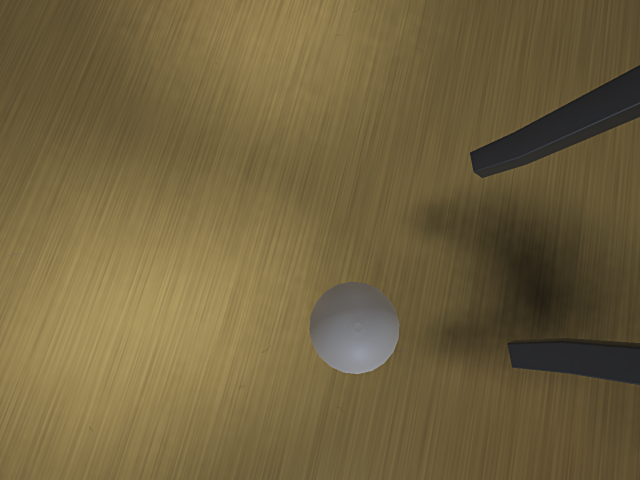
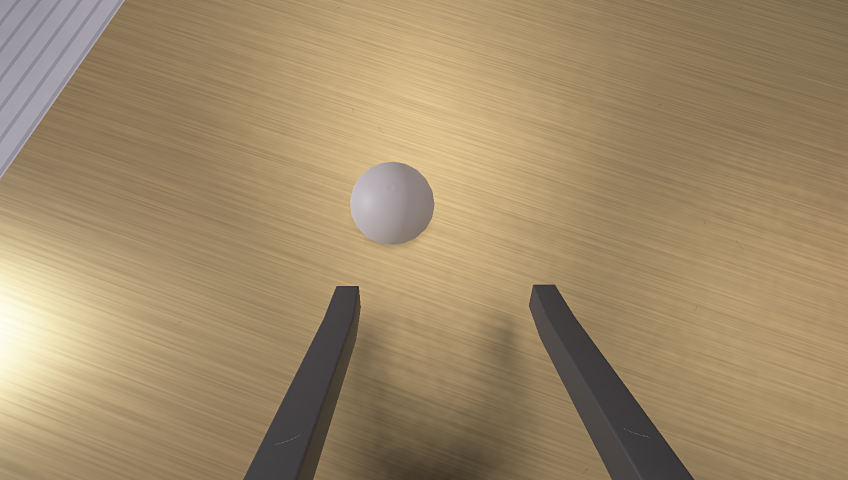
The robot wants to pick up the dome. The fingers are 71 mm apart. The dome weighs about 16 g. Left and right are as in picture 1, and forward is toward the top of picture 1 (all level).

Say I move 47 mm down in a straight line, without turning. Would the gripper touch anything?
Yes.
